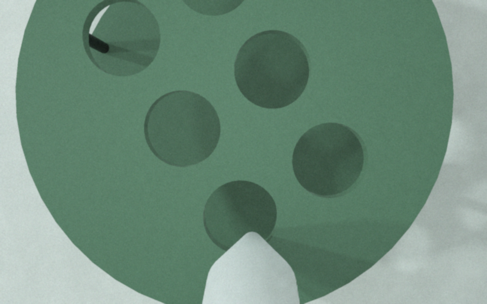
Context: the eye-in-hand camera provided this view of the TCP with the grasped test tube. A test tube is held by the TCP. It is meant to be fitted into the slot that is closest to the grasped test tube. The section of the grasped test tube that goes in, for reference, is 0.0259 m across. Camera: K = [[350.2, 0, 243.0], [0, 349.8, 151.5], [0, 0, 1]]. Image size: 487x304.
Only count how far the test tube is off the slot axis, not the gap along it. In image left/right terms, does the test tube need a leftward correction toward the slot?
Yes

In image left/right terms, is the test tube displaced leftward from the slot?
No

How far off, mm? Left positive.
-3.9 mm

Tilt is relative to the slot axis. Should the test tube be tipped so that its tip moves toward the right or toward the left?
Its tip should move toward the left.

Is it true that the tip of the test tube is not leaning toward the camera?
No

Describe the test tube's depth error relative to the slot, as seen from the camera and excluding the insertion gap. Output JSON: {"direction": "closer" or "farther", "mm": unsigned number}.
{"direction": "farther", "mm": 7.8}

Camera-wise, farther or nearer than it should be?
Farther

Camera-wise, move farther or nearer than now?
Nearer
